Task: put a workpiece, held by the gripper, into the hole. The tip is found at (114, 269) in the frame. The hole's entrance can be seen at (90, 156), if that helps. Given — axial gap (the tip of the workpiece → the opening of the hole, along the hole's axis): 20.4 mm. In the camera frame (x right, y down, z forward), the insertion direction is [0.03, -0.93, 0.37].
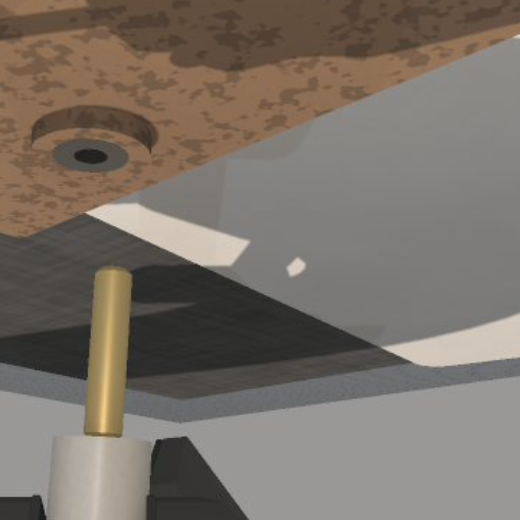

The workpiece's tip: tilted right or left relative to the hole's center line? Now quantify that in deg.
Right, 1°
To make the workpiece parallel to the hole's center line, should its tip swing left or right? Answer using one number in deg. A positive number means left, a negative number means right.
1
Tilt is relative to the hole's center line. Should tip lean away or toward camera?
away
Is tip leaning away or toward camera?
toward
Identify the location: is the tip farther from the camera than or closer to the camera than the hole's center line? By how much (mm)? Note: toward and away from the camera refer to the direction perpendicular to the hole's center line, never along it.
Closer, 15 mm
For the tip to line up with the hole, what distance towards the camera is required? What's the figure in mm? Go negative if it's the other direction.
-15
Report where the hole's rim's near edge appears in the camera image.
(90, 148)
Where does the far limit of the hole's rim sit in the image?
(90, 163)
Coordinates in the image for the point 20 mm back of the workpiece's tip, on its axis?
(101, 460)
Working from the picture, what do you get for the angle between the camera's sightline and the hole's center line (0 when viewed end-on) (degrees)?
64°
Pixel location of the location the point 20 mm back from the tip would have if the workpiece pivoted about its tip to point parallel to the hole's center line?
(105, 459)
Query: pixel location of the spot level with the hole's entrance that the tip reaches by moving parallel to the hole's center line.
(121, 103)
